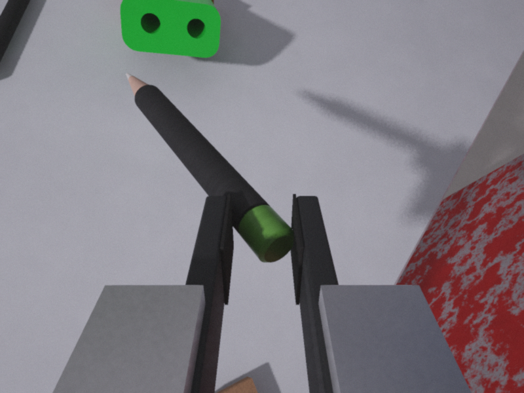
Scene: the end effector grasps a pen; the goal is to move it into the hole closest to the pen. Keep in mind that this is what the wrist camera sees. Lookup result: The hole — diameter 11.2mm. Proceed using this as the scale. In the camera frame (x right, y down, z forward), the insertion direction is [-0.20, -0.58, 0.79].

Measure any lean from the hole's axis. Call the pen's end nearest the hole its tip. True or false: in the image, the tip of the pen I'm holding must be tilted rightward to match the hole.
True
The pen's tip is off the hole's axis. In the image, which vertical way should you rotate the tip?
Down
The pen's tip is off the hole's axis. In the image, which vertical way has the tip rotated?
Up
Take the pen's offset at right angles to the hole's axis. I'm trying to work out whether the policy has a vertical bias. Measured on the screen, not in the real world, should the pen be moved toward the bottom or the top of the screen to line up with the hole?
Top
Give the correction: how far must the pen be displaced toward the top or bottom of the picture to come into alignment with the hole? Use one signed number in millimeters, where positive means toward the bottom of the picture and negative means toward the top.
-4.3 mm
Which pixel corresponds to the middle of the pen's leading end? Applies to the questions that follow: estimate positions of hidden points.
(127, 74)
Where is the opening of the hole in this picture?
(150, 23)
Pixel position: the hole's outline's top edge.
(148, 12)
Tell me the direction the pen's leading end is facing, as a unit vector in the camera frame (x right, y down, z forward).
[-0.55, -0.57, 0.61]
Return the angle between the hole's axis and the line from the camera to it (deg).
11
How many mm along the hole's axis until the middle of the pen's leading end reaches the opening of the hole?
Can't tell exactly from nearly end-on: probably 78 to 103 mm. A side view would settle it.
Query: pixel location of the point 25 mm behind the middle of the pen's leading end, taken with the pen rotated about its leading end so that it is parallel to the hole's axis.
(120, 95)
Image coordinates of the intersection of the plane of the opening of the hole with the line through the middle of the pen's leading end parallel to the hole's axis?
(140, 31)
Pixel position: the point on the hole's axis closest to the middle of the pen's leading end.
(141, 62)
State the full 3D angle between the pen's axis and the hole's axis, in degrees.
23
